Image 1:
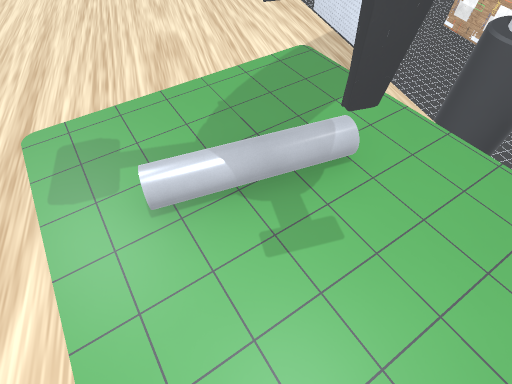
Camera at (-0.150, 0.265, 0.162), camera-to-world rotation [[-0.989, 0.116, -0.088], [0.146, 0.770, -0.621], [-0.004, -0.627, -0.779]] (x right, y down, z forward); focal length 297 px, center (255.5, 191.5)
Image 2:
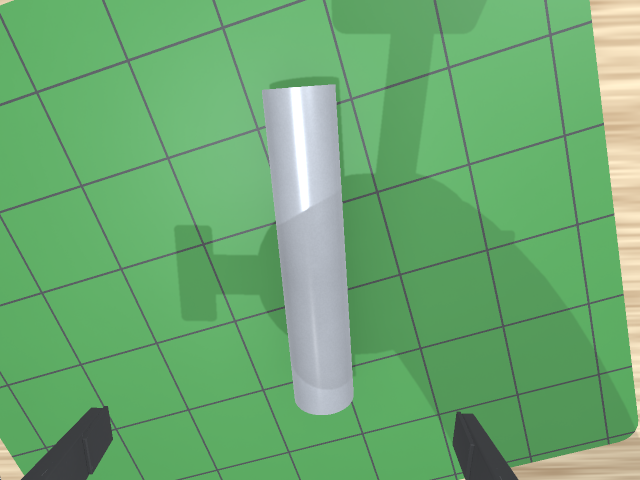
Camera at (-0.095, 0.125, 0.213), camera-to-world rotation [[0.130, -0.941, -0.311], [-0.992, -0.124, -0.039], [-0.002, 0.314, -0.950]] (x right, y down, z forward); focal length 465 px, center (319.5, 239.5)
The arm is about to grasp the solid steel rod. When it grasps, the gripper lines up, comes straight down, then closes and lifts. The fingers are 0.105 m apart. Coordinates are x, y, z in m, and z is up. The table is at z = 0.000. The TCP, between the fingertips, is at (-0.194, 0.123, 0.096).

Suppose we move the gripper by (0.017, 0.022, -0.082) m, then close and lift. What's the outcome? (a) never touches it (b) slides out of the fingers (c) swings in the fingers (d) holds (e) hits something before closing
d

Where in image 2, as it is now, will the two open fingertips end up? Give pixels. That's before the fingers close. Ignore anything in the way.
(139, 264) and (366, 268)

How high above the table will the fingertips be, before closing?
0.014 m

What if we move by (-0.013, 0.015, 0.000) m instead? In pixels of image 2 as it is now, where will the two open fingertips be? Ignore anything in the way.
(64, 451) and (399, 456)

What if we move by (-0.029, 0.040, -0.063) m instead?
(82, 369) and (315, 373)

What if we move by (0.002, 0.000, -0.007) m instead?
(120, 403) and (449, 408)

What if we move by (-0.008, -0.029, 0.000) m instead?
(204, 454) and (538, 459)
